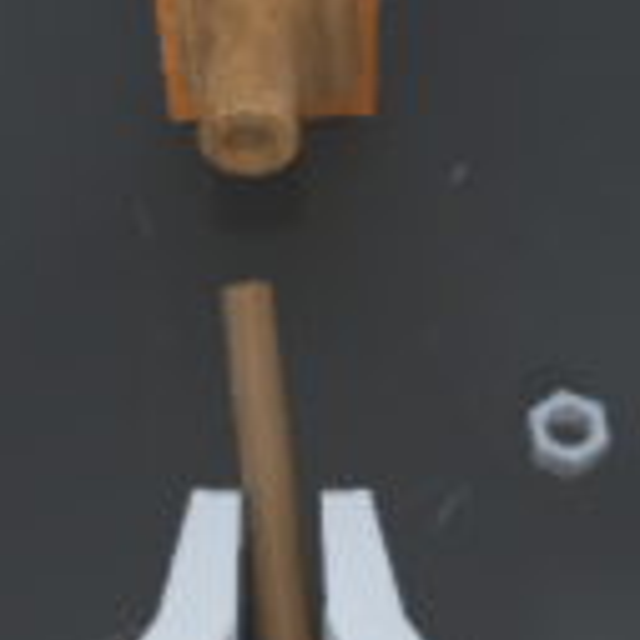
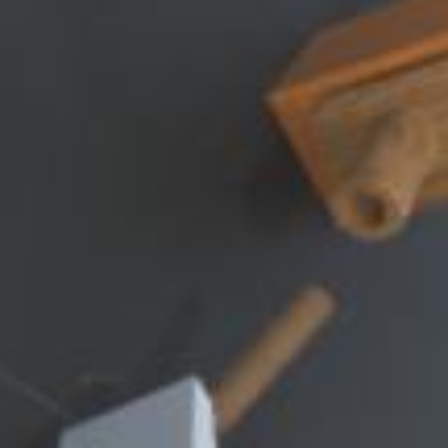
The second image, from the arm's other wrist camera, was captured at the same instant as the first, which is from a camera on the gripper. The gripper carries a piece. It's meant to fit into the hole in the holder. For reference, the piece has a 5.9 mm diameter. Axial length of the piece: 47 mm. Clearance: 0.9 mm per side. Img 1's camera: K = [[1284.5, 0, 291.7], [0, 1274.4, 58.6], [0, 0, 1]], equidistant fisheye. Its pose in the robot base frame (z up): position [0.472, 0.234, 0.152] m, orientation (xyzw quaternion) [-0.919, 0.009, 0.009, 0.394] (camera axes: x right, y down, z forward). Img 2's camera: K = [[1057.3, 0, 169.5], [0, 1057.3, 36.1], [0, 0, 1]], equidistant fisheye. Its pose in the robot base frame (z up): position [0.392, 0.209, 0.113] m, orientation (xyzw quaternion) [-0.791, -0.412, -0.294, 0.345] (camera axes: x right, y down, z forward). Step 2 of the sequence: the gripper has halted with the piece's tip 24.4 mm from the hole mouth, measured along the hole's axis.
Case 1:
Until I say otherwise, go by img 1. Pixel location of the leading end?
(246, 288)
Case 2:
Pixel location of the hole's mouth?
(249, 143)
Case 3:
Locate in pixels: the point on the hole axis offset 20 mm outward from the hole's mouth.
(247, 262)
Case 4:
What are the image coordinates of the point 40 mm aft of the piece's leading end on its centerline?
(283, 620)
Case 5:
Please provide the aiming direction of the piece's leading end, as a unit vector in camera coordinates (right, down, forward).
[-0.11, -0.92, 0.38]
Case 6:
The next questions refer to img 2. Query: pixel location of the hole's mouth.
(365, 209)
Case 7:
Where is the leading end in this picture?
(318, 298)
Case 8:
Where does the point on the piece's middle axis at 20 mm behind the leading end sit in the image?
(232, 393)
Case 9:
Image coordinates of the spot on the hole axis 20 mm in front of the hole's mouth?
(325, 281)
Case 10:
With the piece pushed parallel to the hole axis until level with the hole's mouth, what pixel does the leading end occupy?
(368, 209)
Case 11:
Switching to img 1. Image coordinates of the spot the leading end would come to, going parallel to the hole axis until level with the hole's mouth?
(249, 140)
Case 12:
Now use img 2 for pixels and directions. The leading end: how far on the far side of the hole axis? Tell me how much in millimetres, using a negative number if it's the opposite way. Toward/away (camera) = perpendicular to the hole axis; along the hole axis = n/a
0
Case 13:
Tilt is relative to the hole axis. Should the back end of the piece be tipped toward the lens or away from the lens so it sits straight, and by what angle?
Toward the lens, 22°
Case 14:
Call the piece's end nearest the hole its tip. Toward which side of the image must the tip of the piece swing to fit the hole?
Left
